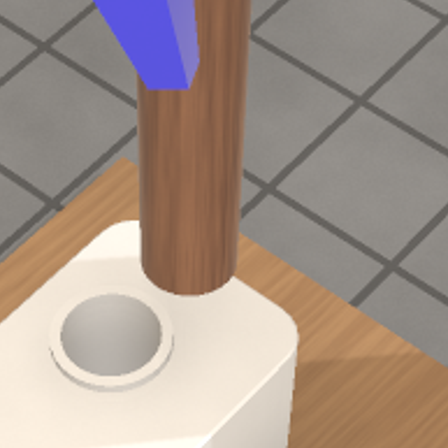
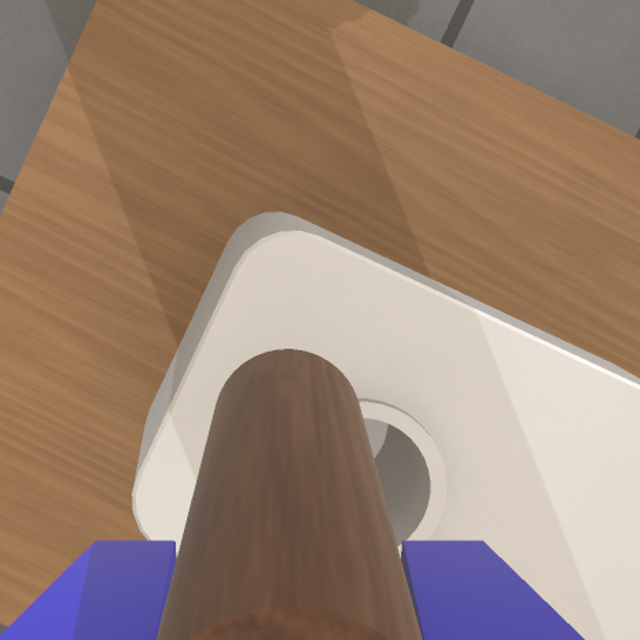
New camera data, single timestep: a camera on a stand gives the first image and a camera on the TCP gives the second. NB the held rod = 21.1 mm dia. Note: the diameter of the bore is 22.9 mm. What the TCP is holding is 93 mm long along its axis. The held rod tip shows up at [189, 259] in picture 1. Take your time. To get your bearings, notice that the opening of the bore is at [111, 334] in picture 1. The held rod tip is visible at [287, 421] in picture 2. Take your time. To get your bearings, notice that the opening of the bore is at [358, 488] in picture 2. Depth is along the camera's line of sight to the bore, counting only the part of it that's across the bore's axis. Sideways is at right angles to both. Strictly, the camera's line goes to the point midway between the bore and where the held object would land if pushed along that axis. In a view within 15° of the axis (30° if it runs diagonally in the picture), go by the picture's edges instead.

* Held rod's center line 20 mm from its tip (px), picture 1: [190, 191]
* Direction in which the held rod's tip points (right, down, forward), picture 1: [-0.01, 0.51, 0.86]
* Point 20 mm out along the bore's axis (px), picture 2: [377, 530]
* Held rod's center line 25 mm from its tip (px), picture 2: [287, 470]
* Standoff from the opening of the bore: 16.0 mm
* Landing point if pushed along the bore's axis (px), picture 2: [280, 397]
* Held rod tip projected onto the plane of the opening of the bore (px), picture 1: [189, 305]

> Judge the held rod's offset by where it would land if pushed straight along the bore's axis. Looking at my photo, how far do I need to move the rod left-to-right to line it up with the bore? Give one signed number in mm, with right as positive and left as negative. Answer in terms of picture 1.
-17.9 mm

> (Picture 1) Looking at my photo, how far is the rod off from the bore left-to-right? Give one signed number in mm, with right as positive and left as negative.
+17.9 mm

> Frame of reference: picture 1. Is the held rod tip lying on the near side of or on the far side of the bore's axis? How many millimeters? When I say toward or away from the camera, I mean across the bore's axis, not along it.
Far side, 7.3 mm

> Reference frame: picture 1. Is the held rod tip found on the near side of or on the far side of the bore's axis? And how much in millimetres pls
Far side, 7.3 mm

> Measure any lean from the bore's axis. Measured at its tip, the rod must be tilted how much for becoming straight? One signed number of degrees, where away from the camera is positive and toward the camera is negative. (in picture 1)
+4°

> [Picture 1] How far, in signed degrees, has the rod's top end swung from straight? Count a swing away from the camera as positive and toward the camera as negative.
+4°
